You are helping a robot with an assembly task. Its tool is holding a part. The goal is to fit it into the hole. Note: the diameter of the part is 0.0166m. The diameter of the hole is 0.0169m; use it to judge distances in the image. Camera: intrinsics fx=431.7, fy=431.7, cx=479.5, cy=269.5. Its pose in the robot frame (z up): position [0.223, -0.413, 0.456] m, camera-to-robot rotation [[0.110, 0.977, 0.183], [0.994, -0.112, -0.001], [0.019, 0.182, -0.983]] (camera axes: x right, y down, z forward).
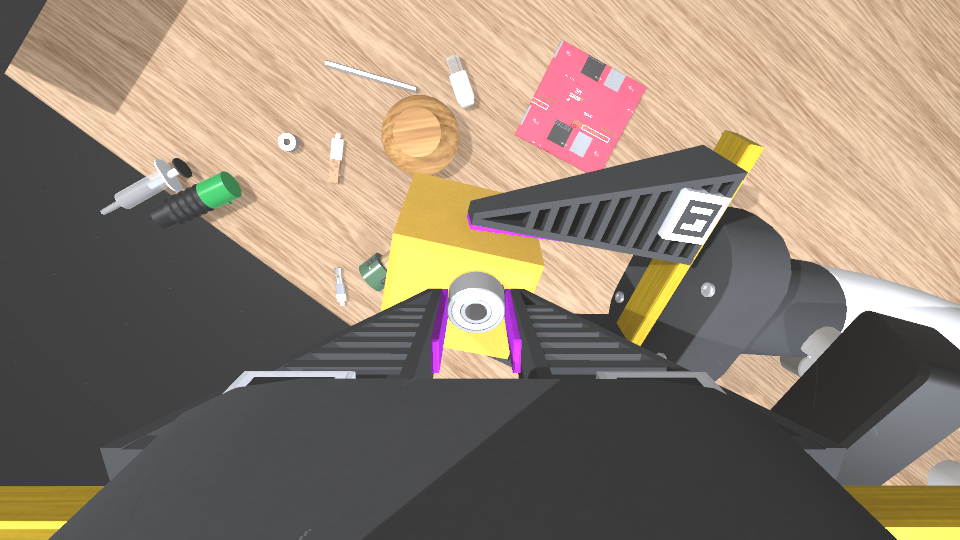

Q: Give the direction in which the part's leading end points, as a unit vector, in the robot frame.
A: [-0.39, 0.07, -0.92]

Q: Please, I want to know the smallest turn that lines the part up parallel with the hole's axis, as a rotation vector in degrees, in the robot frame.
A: [0, 0, 0]

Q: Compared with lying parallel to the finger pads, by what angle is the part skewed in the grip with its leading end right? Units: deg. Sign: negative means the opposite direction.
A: 1
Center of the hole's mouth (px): (476, 293)
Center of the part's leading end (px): (476, 294)
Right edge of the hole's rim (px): (504, 294)
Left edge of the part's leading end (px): (448, 293)
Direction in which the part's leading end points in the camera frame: [0.01, -0.56, 0.83]

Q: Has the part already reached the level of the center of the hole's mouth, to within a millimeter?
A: Yes
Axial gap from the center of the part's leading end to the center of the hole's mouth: 0.5 mm
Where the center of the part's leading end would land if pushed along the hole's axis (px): (476, 293)
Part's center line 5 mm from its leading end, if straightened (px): (476, 305)
